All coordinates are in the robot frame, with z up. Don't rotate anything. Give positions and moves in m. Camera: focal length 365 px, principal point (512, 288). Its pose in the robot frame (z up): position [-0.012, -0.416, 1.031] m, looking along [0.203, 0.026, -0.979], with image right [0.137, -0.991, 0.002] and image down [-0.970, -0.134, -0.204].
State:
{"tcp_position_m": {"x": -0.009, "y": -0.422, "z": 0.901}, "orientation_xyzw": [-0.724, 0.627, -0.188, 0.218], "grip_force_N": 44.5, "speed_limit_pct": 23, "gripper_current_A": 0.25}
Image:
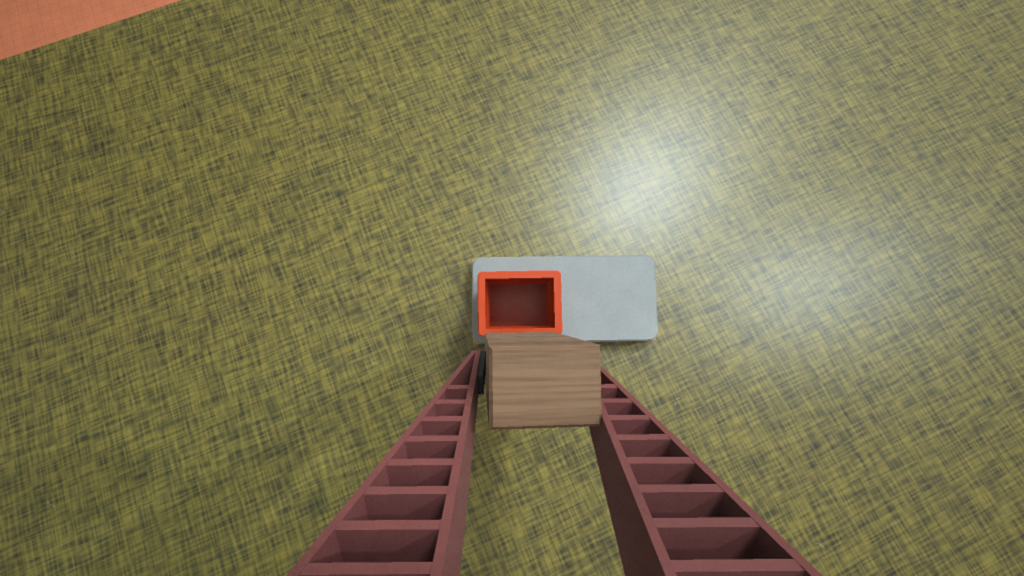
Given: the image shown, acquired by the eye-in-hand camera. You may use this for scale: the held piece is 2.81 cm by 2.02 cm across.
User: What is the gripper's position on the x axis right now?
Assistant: -0.009 m
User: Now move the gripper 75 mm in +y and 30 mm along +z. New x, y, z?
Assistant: {"x": -0.009, "y": -0.347, "z": 0.931}
